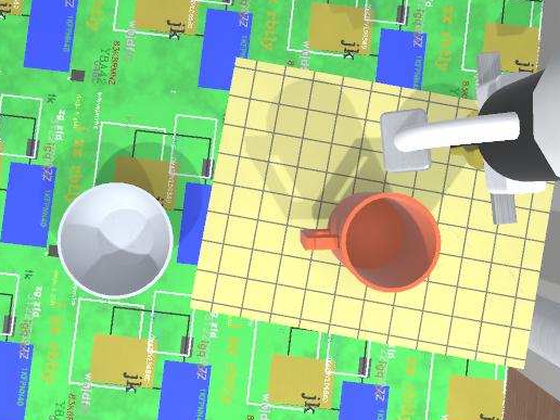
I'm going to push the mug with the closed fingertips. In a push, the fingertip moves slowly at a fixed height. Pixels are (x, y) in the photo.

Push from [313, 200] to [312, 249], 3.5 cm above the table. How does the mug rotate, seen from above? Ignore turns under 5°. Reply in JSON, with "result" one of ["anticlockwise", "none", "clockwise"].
{"result": "anticlockwise"}
